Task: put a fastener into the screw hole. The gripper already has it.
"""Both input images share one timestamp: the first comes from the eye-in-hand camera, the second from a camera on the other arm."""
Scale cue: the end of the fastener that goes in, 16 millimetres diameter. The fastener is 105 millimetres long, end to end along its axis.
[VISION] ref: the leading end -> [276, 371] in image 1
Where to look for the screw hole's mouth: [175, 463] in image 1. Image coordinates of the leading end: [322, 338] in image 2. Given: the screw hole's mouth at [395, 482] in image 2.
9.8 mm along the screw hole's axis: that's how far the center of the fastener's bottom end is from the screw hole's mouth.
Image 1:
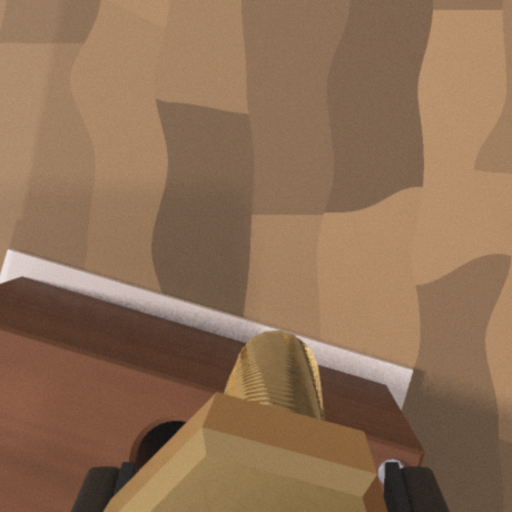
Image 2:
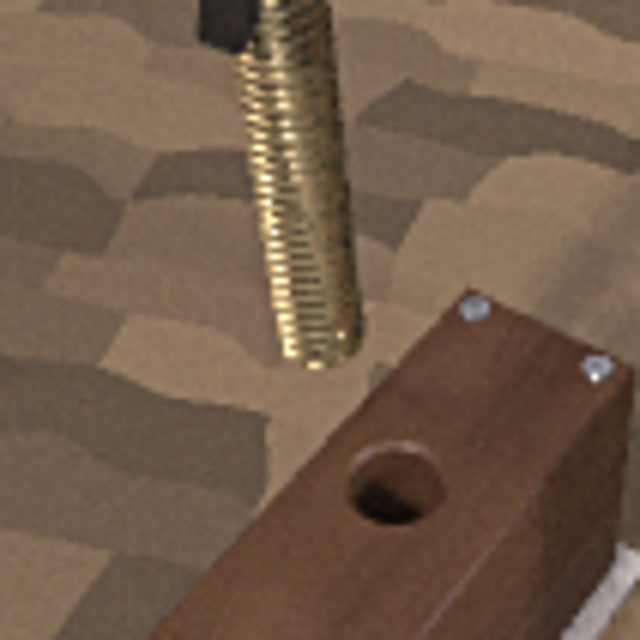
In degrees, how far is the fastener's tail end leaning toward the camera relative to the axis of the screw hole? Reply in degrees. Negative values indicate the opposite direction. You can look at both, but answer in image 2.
1
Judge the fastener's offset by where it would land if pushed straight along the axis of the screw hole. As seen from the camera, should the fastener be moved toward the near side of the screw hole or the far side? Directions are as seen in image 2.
near
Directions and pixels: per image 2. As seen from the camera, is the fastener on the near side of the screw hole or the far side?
far
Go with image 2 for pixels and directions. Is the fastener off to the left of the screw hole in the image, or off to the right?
It's off to the left.
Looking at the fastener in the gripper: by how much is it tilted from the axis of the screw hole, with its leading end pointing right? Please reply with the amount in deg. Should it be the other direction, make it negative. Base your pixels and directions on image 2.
1
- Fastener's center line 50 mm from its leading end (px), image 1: [268, 436]
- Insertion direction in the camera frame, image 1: [0.02, 0.00, 1.00]
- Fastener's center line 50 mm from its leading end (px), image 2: [293, 127]
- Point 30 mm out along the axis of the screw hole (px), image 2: [387, 368]
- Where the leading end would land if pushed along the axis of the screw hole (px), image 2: [327, 374]
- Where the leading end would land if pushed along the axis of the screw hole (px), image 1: [276, 361]
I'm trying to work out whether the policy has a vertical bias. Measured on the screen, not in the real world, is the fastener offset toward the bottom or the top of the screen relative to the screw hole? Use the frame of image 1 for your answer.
Top
